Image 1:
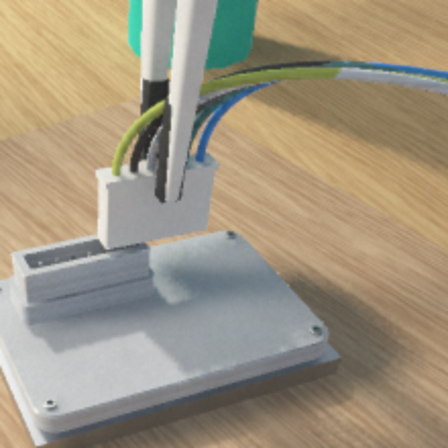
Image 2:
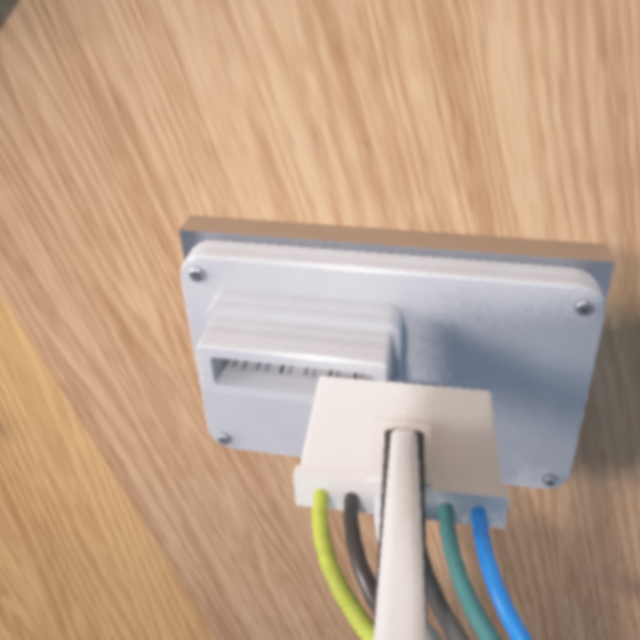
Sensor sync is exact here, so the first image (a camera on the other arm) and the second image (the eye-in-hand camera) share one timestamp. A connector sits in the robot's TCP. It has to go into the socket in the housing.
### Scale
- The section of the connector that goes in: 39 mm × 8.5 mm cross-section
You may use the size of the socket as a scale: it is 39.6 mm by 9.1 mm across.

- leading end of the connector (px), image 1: [153, 233]
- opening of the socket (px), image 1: [81, 250]
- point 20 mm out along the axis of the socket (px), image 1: [79, 195]
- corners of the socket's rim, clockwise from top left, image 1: [22, 255], [129, 232], [139, 245], [30, 269]
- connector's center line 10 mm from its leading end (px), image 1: [155, 207]
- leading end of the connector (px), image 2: [403, 395]
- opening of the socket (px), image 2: [291, 379]
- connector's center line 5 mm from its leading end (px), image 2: [402, 414]
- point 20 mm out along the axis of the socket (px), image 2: [267, 457]
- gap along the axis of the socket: 0.7 mm
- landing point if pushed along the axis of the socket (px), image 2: [403, 393]
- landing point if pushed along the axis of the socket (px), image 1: [152, 235]

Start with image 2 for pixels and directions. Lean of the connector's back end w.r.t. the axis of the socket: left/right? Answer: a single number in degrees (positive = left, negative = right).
-2

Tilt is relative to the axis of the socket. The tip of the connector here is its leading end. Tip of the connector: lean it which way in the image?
Right
